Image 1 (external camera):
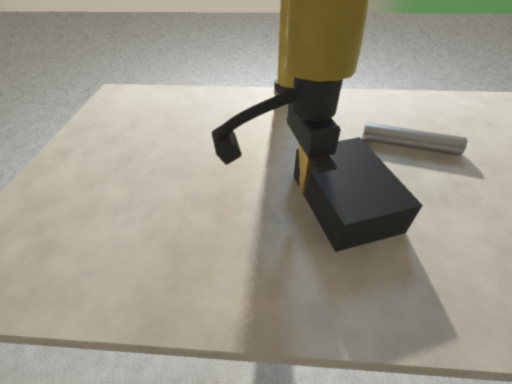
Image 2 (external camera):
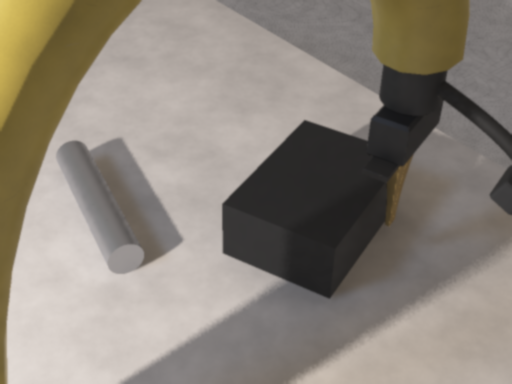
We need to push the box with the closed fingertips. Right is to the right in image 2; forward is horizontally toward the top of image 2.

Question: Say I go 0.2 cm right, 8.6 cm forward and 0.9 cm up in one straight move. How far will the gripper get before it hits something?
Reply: About 3.9 cm
